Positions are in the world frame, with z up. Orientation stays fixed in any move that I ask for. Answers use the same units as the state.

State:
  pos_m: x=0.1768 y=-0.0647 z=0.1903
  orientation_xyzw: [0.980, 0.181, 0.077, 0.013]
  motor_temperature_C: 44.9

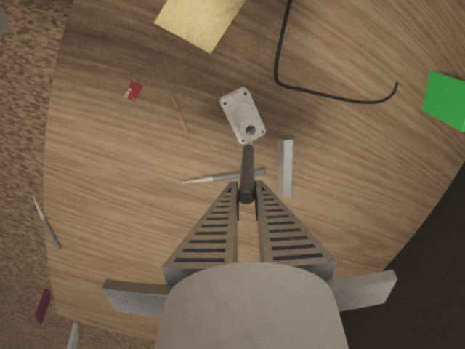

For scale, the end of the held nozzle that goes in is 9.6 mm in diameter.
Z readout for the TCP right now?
0.1903

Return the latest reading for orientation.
[0.980, 0.181, 0.077, 0.013]
